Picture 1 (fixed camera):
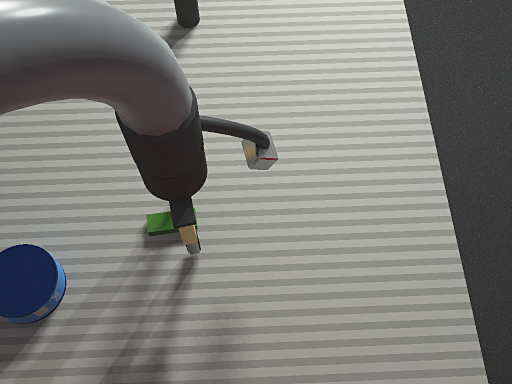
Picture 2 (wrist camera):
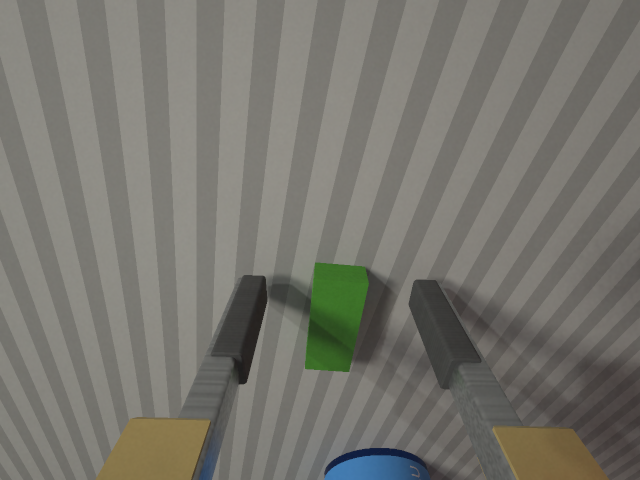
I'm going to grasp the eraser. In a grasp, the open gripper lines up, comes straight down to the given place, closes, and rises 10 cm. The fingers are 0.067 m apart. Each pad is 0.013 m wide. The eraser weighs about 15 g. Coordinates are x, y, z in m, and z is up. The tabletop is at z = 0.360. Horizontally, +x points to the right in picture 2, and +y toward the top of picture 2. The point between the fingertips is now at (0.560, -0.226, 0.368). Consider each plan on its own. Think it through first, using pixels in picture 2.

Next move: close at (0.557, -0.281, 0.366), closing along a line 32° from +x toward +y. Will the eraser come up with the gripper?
Open fingertips: (283, 385) and (384, 344)
Their height above the table: 0.006 m
Way in: clear.
The fingers overlap it by 0.007 m from their tips.
They meet a corner or a slope.
That's too steep for friction to hold.
Answer: No

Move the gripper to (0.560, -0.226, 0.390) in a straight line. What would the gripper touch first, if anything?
Path of the gripper's tip: (338, 290) to (341, 325)
Height above the table: 0.008 m to 0.030 m
Nothing is in the way.
Answer: Nothing

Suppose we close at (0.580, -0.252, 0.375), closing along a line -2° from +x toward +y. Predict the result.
Open fingertips: (310, 340) and (446, 345)
Their height above the table: 0.015 m
Way in: clear.
Between the pads: nothing. They close 0.002 m short of it.
Answer: The fingers miss it, and close on air.

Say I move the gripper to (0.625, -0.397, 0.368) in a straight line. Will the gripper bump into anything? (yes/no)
Path of the gripper's tip: (338, 290) to (418, 470)
Height above the table: 0.008 m to 0.008 m
After 0.048 m, a finger hits the eraser at (305, 362).
Answer: yes

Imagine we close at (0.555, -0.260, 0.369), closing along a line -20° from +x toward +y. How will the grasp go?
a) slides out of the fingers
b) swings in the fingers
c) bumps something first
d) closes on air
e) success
Open fingertips: (265, 327) and (385, 358)
Their height above the table: 0.009 m
Way in: clear.
The fingers overlap it by 0.004 m from their tips.
Width at the pads: 0.027 m
Once gripped, the pads press on it about 5° from head-on.
Weight: about 15 g
Center of mass: (333, 320), 0.014 m horizontally from the middle of where it's gripped
The pads can hold that.
Answer: e

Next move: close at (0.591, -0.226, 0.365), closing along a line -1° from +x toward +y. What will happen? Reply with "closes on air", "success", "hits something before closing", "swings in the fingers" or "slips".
Open fingertips: (333, 286) and (474, 289)
Their height above the table: 0.005 m
Way in: a finger hits the eraser at (311, 307).
Answer: hits something before closing

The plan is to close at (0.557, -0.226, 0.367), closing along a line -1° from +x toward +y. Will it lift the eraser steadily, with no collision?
Open fingertips: (261, 287) and (404, 290)
Their height above the table: 0.007 m
Way in: clear.
The fingers overlap it by 0.006 m from their tips.
Width at the pads: 0.023 m
Once gripped, the pads press on it head-on.
Weight: about 15 g
Center of mass: (333, 320), 0.021 m horizontally from the middle of where it's gripped
The pads can hold that.
Answer: Yes
